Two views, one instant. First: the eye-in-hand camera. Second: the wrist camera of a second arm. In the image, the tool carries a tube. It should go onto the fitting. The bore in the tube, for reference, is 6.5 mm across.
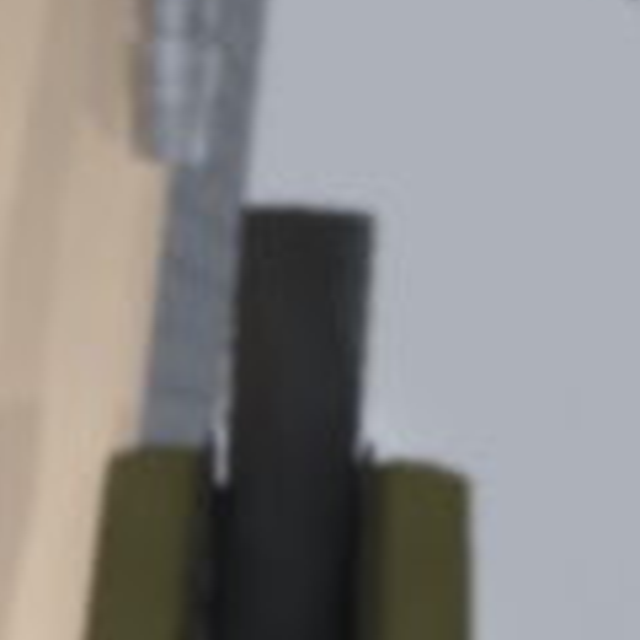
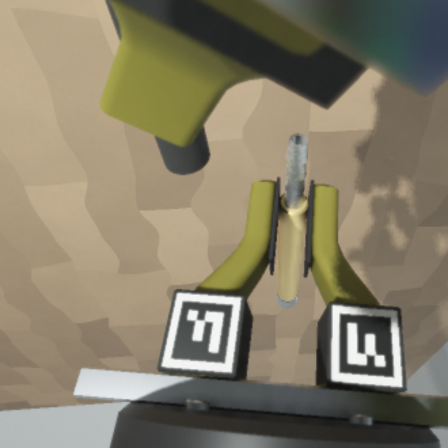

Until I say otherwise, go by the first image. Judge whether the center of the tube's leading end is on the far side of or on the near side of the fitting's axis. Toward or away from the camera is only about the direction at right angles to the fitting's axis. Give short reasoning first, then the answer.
The first image: leading end at (308, 209), fitting at (166, 157)
The second image: leading end at (187, 157), fitting at (298, 140)
Let g be the gap along the axis, d the offset away from the first image's camera, and s the offset to the right in the first image
s ≈ 10.3 mm
In the first image it looks 3.7 mm out along the axis: 0.99 g + 0.13 d - 0.01 s = 3.7
In the second image it looks -26.9 mm across the axis (right is positive): -1.0 d - 0.06 s = -26.9
Solving: g = 0.4 mm, d = 26.3 mm
Final answer: far side
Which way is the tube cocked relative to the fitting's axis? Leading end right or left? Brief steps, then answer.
Leading end at (308, 209)
30 mm back along its center line: (281, 582)
If it were straight, that would be at (296, 585)
The difference has a component of 14.2 px left
At about 12.42 px/mm, that's 14.2 / 12.42 = 1.1 mm
Its tail end leans asin(1.1 / 30) = 2° that way, so its leading end points right
Final answer: right
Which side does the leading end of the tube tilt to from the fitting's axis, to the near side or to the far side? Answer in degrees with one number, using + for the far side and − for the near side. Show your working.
If it were straight, the tube would be seen about 84° from end-on
It's seen about 87° from end-on
Its tail end leans 87 - 84 = 3° to the far side, so its leading end points to the near side
Final answer: -3
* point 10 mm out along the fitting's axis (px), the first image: (160, 314)
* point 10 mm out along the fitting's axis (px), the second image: (300, 113)
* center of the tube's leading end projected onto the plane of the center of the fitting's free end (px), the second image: (187, 158)
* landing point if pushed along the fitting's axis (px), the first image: (308, 204)
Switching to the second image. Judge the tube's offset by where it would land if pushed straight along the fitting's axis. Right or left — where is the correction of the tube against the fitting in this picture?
Right
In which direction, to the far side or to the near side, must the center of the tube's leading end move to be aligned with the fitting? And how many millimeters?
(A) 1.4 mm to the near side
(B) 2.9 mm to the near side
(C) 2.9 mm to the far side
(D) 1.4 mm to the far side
C
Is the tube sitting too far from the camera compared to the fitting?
No
